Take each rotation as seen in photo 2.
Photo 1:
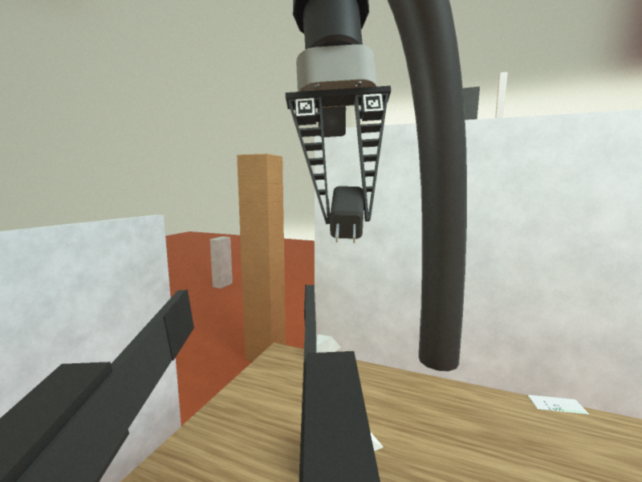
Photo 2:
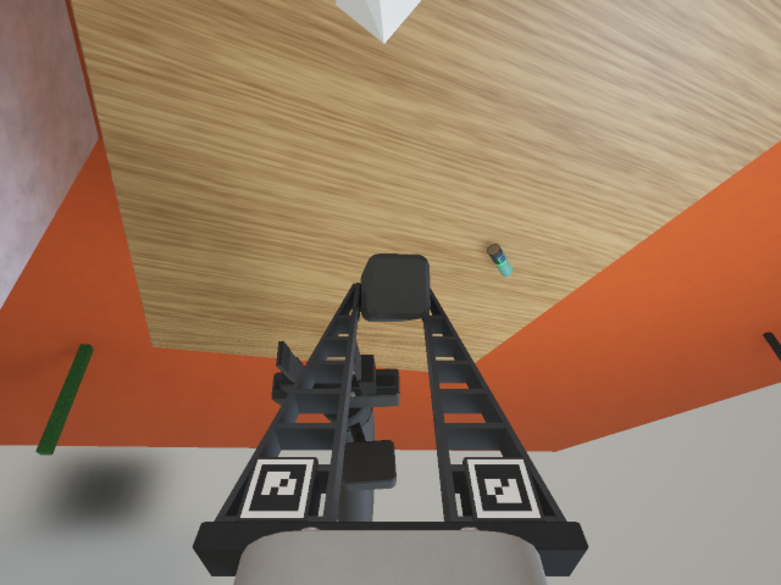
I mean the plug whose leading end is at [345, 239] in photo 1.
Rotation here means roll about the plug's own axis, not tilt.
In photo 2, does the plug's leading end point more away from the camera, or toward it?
Away
